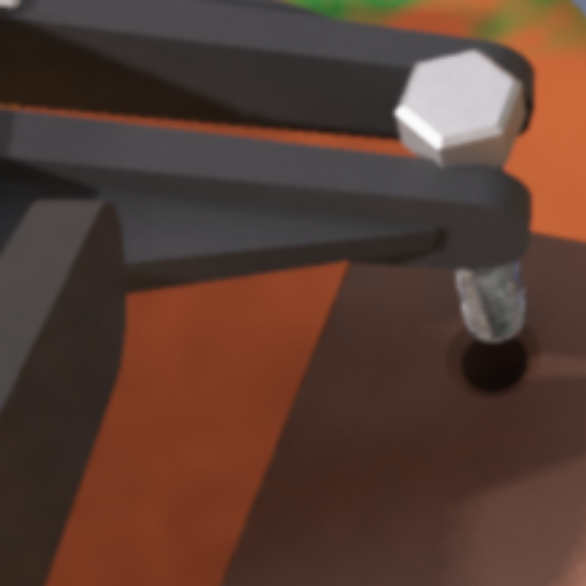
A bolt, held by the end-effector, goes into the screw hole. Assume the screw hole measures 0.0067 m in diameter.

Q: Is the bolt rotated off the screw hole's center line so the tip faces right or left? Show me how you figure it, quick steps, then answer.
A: Tip at [495, 317]
30 mm back along its center line: [464, 129]
If it were straight, that would be at [456, 138]
The difference has a component of 9.5 px right
At about 11.75 px/mm, that's 9.5 / 11.75 = 0.8 mm
Its top leans asin(0.8 / 30) = 2° that way, so its tip points left
Answer: left

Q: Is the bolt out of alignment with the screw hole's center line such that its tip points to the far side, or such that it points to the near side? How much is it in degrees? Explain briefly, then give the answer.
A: If it were straight, the bolt would be seen about 31° from end-on
It's seen about 33° from end-on
Its top leans 33 - 31 = 2° to the far side, so its tip points to the near side
Answer: near side, 2°

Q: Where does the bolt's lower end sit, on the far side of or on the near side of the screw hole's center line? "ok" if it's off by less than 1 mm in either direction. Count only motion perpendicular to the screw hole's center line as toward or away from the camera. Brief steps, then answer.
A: Tip at [495, 317], screw hole at [493, 355]
Gap along the axis ≈ 0.9 mm
Pushed straight in, it lands at [496, 322]
Its miss has a component of 32.1 px to the far side
Scale that way ≈ 8.85 px/mm
Offset = 32.1 / 8.85 = 3.6 mm
Answer: far side
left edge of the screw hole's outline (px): [459, 363]
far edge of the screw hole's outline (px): [486, 327]
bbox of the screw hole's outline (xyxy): [459, 326, 527, 386]
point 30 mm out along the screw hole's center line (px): [453, 181]
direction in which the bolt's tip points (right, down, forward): [0.08, 0.56, 0.83]
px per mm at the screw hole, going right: 10.3
